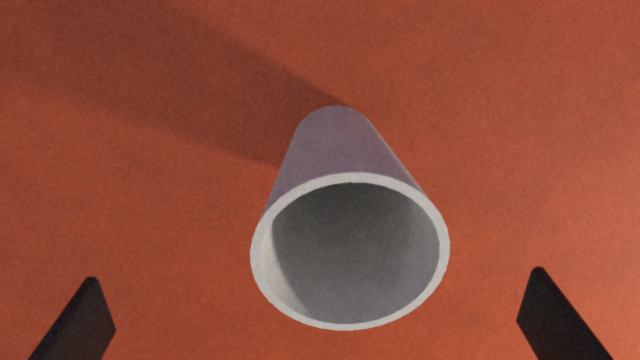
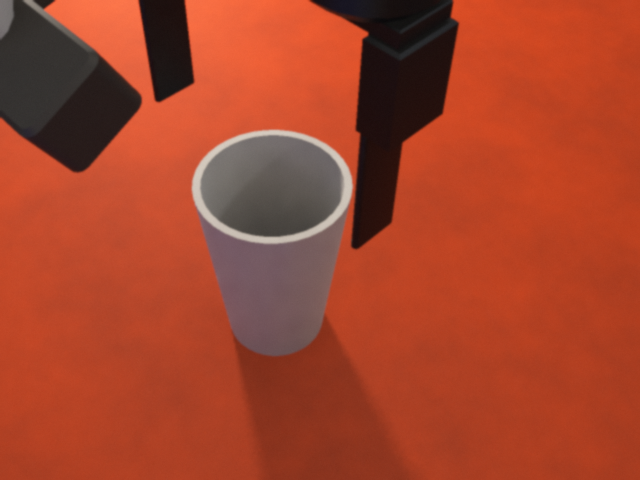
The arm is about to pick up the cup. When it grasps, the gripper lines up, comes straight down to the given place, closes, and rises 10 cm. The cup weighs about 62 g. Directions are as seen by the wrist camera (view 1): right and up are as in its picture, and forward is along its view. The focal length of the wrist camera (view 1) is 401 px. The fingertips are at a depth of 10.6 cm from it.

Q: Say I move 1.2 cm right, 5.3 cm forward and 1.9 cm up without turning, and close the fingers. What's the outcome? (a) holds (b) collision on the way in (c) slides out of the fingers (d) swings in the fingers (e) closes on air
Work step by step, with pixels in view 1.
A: Open fingertips: (209, 213) and (484, 208)
Their height above the table: 7.7 cm
Way in: clear.
The fingers overlap it by 2.3 cm from their tips.
Width at the pads: 6.9 cm
Once gripped, the pads press on it head-on.
Weight: about 62 g
Center of mass: (340, 188), 0.6 cm horizontally from the middle of where it's gripped
The pads can hold that.
Answer: a

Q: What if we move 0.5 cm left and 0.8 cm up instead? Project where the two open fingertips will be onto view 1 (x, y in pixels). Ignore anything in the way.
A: (91, 274) and (503, 265)

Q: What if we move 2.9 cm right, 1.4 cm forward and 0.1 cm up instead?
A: (231, 284) and (592, 276)

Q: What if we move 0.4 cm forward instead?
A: (116, 299) and (514, 290)

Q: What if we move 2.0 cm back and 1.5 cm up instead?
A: (60, 261) and (567, 250)

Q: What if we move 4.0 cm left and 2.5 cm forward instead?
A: (27, 279) and (361, 272)
